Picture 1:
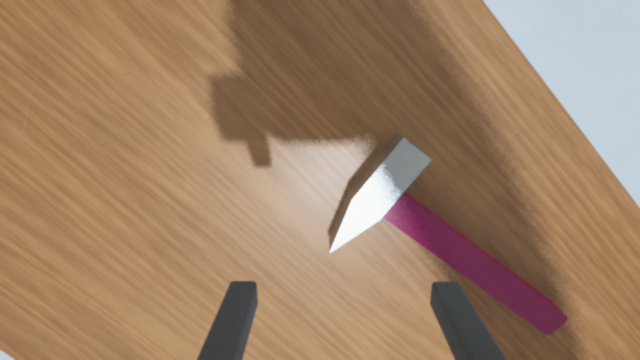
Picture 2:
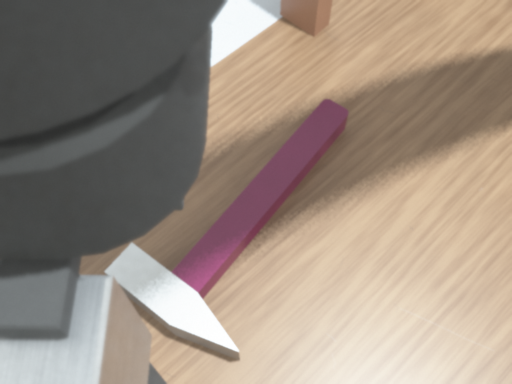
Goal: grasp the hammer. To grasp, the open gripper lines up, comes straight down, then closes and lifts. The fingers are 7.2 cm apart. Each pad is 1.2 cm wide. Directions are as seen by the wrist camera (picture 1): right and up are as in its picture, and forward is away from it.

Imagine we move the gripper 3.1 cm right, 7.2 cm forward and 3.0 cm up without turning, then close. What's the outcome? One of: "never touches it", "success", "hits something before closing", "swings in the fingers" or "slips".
never touches it

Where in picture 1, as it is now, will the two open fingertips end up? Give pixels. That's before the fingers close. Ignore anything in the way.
(327, 208) and (444, 208)

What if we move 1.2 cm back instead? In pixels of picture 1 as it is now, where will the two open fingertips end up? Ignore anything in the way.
(252, 303) and (440, 303)

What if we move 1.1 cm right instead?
(284, 293) and (458, 293)
